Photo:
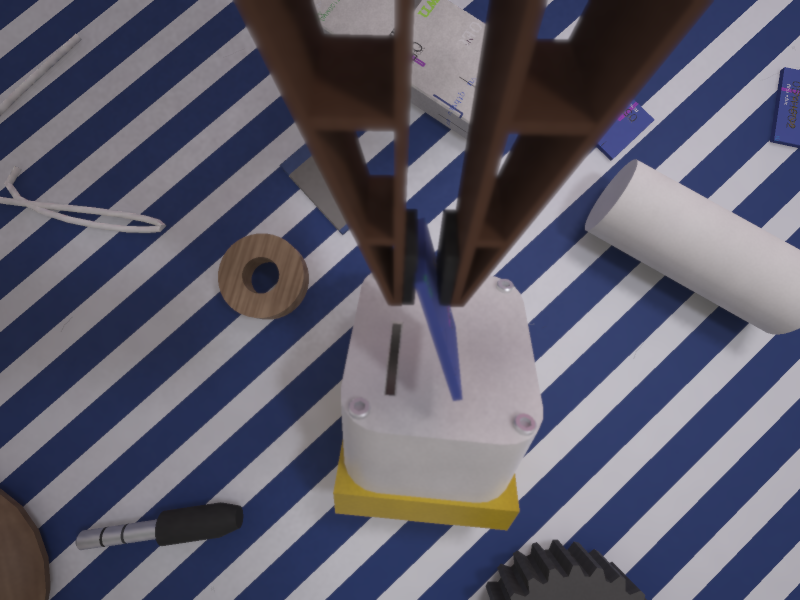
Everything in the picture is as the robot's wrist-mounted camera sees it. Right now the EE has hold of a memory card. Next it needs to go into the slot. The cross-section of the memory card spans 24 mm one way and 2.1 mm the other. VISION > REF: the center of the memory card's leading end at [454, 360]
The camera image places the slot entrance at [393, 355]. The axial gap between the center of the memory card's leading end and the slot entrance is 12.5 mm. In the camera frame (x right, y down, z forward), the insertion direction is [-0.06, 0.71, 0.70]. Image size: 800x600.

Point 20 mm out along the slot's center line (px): [397, 303]
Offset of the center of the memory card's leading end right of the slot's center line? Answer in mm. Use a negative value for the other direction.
15.3
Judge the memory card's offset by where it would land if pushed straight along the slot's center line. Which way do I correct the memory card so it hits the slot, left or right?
left
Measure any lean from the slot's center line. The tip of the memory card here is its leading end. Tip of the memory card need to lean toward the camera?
No
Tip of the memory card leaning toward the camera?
Yes
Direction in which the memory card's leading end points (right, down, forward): [0.28, 0.77, 0.58]
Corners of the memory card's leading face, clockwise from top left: [447, 328], [455, 326], [462, 400], [453, 401]
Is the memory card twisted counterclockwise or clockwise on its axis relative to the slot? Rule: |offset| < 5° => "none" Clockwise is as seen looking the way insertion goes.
none
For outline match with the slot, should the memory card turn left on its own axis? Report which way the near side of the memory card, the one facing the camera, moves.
Yes
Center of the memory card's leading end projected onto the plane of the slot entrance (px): [447, 390]
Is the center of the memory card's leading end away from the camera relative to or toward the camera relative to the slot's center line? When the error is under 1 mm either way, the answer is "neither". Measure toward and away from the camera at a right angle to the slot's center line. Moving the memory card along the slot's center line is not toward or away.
Toward
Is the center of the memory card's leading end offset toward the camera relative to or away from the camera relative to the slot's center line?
Toward
